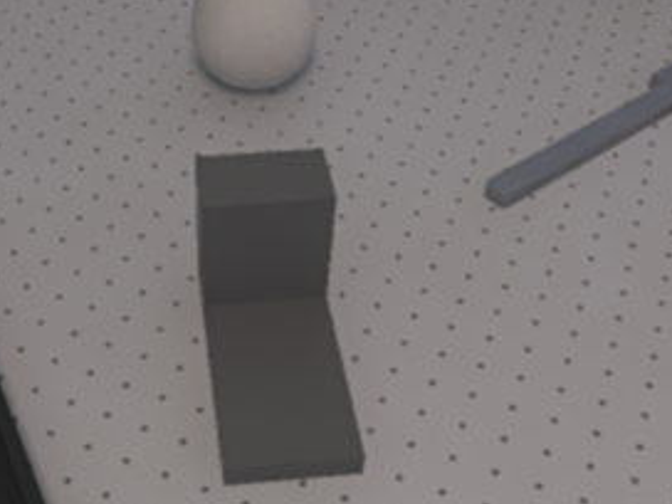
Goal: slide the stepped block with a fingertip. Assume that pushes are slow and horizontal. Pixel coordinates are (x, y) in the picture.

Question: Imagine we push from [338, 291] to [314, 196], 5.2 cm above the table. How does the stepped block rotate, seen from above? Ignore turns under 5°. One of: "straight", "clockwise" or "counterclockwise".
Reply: counterclockwise
